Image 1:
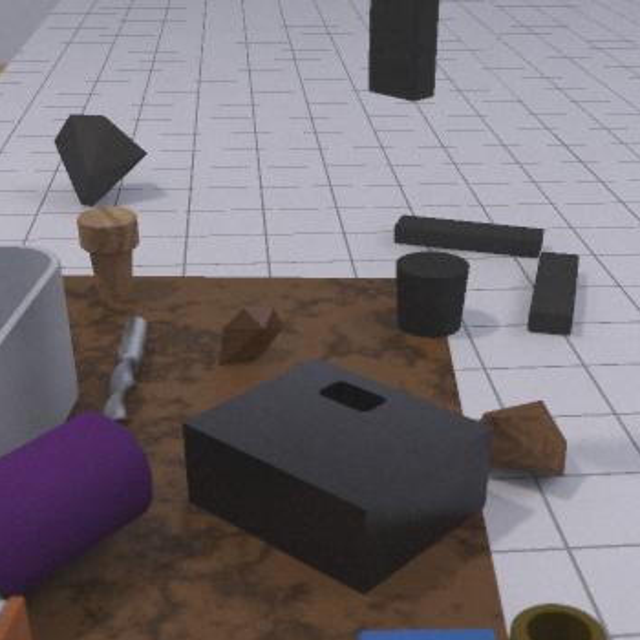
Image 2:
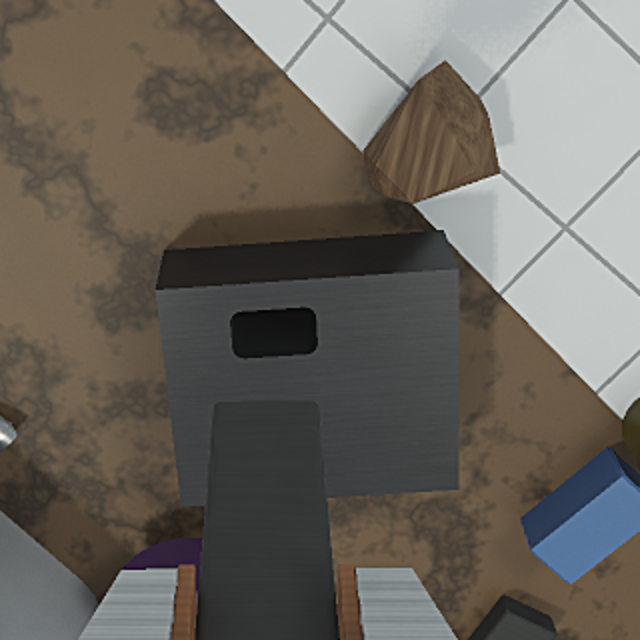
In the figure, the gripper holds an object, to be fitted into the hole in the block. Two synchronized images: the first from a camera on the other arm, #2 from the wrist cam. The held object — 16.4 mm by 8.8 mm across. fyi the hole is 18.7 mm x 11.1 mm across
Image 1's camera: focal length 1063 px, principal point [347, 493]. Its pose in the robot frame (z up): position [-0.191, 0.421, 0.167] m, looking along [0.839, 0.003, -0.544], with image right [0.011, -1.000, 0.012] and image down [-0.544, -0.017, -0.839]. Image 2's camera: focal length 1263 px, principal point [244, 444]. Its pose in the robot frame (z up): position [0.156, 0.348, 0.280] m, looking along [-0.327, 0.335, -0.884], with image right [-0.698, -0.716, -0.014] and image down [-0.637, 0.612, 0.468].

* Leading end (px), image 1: [400, 94]
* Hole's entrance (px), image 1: [352, 396]
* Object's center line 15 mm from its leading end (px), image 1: [403, 30]
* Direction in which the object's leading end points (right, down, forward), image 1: [-0.01, 0.84, 0.54]
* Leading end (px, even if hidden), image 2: [266, 425]
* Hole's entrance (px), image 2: [274, 333]
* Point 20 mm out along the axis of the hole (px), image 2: [274, 371]
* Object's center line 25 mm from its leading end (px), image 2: [266, 508]
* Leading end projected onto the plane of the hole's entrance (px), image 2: [265, 254]
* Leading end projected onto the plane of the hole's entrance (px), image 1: [390, 374]

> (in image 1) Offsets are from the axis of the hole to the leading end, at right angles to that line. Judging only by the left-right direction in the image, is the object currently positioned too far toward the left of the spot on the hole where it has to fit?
No

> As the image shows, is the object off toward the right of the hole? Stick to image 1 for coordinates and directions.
Yes

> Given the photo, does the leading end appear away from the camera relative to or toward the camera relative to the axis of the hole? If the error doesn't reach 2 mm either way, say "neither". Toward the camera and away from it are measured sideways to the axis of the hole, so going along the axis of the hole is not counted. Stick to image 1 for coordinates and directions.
Away

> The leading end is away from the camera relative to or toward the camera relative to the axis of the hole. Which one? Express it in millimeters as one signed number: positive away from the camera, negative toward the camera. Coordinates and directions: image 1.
14

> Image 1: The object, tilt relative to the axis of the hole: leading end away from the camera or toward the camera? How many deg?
0 deg

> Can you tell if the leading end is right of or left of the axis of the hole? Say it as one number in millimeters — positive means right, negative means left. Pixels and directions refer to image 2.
-2

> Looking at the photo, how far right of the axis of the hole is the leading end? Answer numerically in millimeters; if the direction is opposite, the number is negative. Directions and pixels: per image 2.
-2
